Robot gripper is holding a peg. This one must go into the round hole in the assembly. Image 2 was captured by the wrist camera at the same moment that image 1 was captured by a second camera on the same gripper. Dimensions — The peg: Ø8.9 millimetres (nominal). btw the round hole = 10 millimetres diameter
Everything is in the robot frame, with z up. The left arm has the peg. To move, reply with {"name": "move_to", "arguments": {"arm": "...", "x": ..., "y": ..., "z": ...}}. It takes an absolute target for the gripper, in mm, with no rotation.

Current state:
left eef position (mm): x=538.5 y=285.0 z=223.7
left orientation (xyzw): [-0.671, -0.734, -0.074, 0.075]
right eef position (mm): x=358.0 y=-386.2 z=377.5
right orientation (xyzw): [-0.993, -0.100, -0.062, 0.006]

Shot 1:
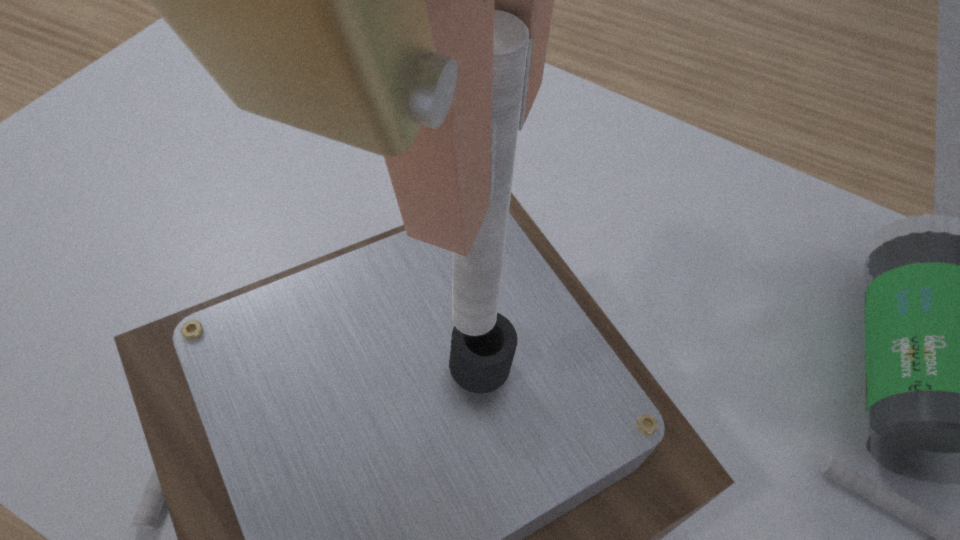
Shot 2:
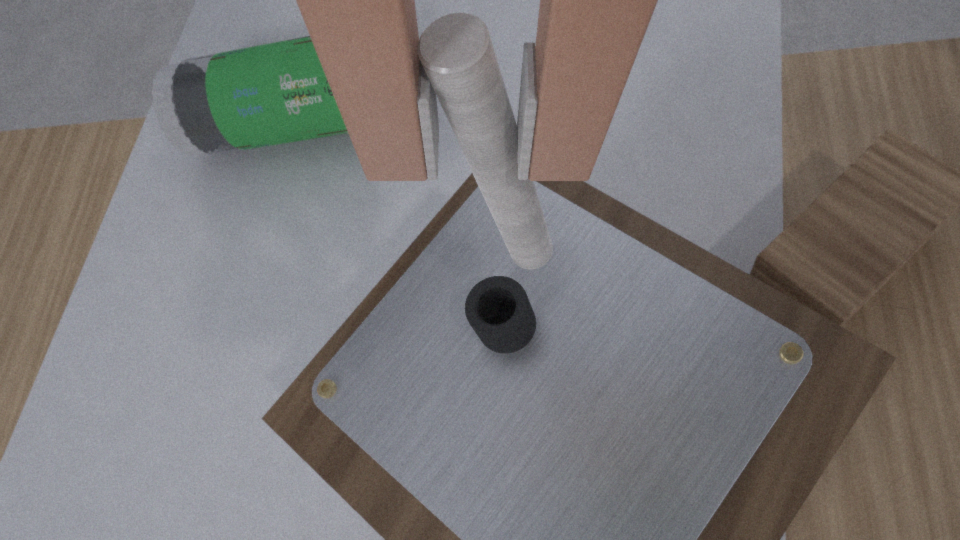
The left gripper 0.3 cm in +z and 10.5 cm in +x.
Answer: {"name": "move_to", "arguments": {"arm": "left", "x": 643.5, "y": 285.0, "z": 226.7}}
